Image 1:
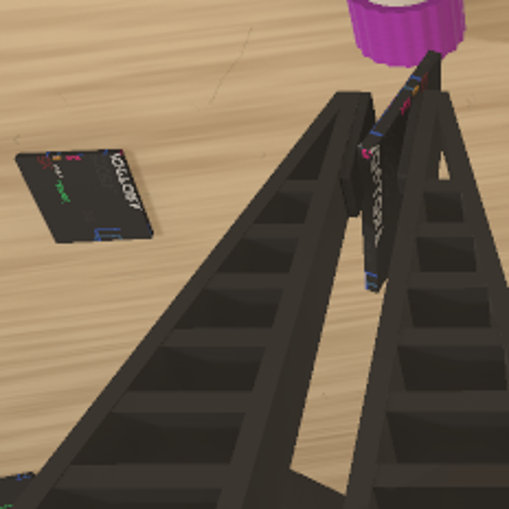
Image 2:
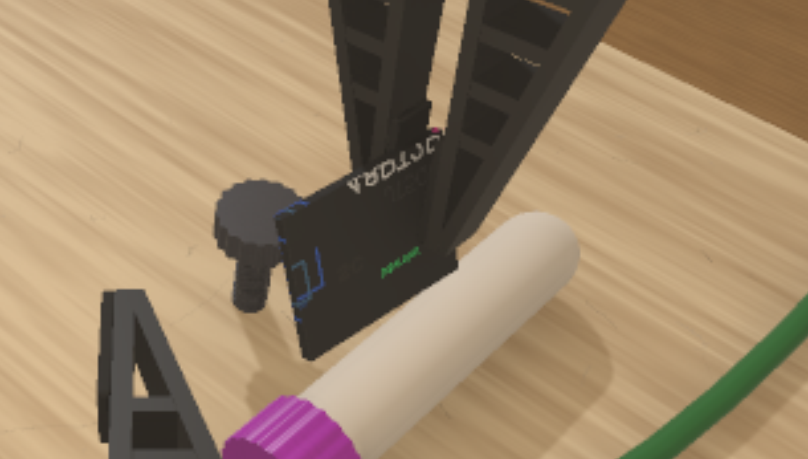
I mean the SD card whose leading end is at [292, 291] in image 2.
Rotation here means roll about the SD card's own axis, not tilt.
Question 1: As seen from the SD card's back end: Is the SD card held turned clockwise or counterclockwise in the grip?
Clockwise

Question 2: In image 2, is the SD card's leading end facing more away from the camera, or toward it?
Toward

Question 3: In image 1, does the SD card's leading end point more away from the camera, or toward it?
Away

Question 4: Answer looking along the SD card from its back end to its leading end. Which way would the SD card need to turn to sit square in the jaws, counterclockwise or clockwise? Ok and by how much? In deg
Counterclockwise, 18°
